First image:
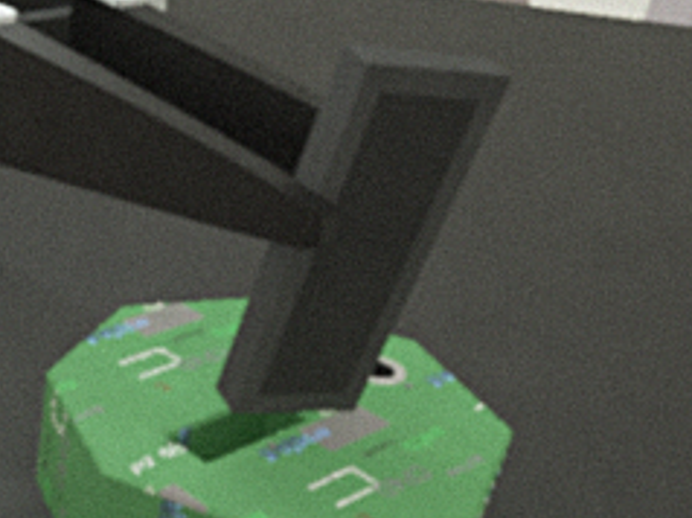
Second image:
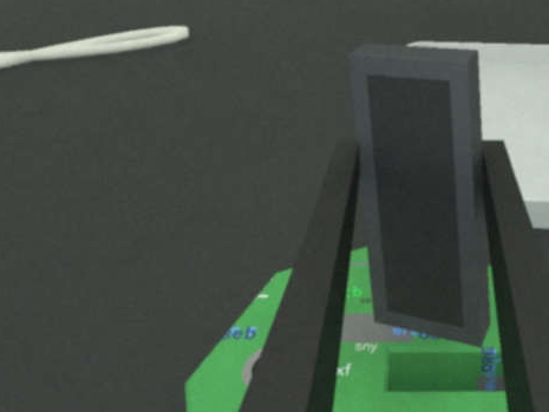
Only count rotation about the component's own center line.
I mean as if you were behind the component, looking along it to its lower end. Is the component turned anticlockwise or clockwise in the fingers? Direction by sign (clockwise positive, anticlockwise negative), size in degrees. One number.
+21
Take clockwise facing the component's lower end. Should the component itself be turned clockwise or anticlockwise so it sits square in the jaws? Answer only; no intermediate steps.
clockwise
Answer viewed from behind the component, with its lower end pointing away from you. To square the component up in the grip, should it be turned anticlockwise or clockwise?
anticlockwise
